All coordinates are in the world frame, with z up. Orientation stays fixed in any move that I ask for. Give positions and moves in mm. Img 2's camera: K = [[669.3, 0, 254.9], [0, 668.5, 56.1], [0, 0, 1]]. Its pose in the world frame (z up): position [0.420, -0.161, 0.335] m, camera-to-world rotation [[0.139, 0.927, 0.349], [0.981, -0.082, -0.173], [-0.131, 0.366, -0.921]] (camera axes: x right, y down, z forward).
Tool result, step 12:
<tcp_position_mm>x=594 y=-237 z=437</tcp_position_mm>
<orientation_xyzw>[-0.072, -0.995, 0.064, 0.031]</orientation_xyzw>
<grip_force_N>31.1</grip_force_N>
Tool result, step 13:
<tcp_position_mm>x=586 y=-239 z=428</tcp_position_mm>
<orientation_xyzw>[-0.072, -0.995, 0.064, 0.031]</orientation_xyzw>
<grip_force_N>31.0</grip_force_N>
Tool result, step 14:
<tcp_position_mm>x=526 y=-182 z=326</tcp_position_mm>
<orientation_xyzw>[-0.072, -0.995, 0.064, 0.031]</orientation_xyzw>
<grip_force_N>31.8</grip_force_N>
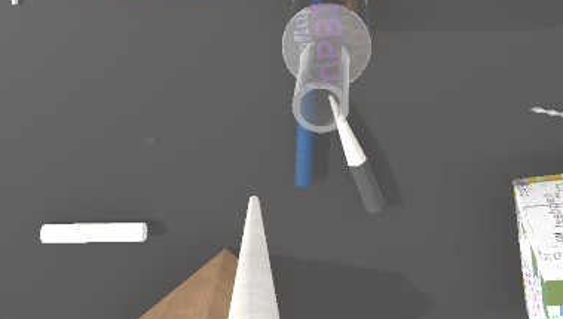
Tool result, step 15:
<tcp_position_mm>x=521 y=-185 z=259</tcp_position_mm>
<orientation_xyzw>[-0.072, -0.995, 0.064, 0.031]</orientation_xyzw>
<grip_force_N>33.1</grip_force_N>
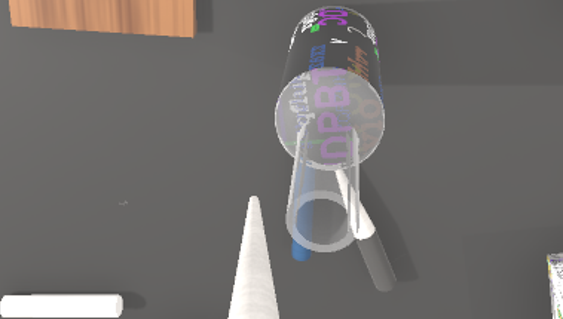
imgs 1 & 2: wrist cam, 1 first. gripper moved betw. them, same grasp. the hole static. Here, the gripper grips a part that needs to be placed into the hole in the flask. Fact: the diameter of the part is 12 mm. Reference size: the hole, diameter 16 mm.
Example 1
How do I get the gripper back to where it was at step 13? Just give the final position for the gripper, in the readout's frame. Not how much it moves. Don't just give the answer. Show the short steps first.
Now at x=521 y=-185 z=259
Move by x=65 y=-54 z=169
x: 521 + 65 = 586
y: -185 - 54 = -239
z: 259 + 169 = 428
=> x=586 y=-239 z=428

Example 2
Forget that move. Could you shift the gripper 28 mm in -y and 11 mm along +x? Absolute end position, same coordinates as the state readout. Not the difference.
x=532 y=-213 z=259
